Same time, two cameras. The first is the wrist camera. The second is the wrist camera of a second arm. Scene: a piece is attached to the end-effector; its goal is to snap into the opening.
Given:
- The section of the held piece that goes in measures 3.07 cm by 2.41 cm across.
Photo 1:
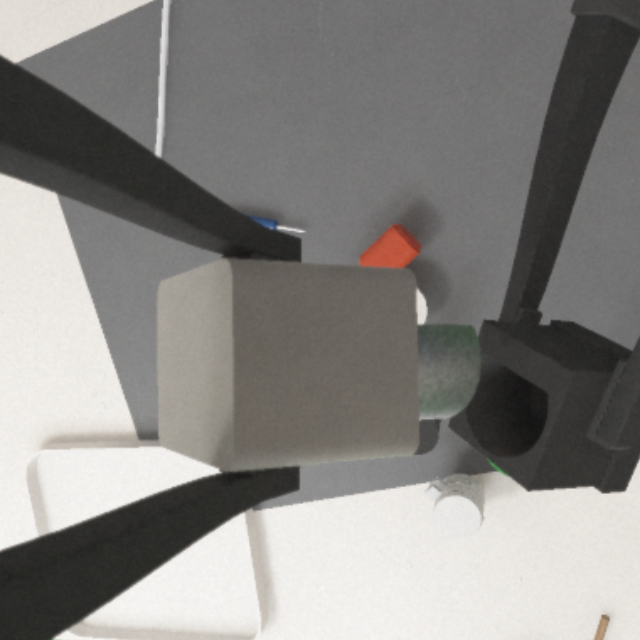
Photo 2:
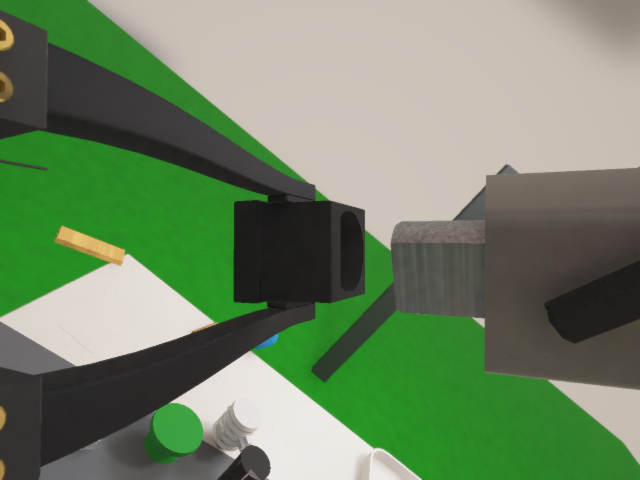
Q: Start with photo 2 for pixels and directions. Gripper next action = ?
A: Tilt the piece's rear end 4 deg toward the viewer, pivoting on its tip. Turn it 24 deg clockwise, as seen from its rear end. Move the piece 5 mm toward the top of the picture and 9 mm away from the viewer. Then slide it straight in.
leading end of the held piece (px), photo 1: [444, 359]
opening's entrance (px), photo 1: [503, 401]
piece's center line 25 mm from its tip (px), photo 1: [363, 361]
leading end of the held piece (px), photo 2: [398, 266]
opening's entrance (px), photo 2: [349, 251]
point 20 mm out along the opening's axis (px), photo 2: [401, 251]
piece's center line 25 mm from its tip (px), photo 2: [477, 268]
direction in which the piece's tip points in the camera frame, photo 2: [-0.93, -0.01, 0.37]
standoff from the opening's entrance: 21 mm
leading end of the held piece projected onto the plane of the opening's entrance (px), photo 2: [340, 265]
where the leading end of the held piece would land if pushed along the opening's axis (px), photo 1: [502, 362]
